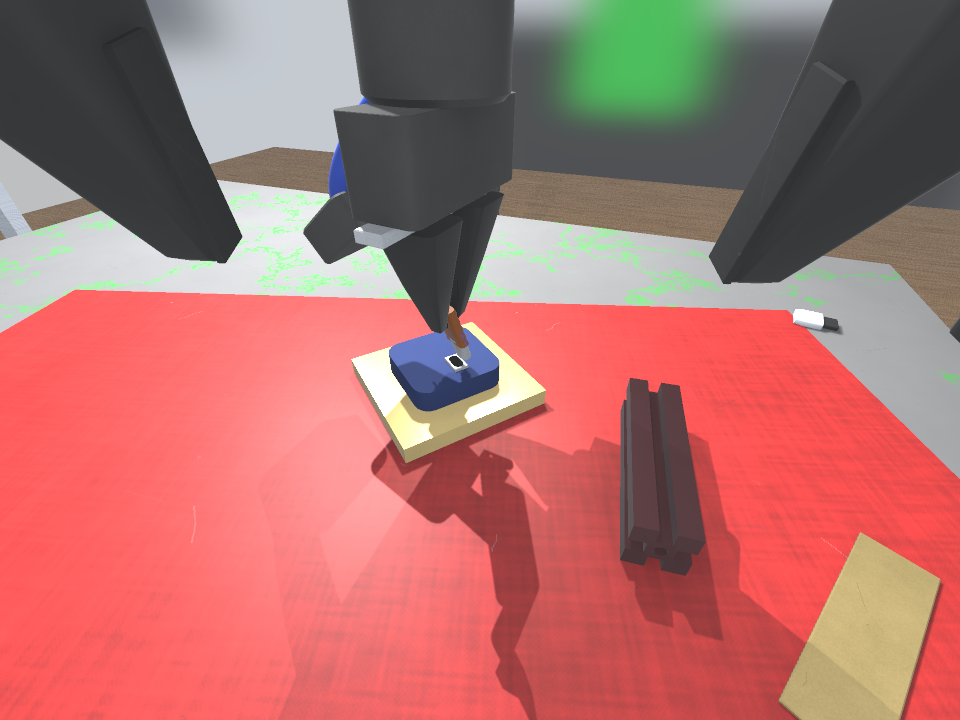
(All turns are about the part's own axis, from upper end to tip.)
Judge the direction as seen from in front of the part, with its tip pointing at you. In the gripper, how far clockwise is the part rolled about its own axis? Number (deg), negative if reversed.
-29
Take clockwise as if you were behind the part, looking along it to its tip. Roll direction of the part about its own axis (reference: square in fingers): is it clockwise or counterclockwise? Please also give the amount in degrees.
29° clockwise
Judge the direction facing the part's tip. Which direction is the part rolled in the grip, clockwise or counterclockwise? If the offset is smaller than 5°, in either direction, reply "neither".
counterclockwise
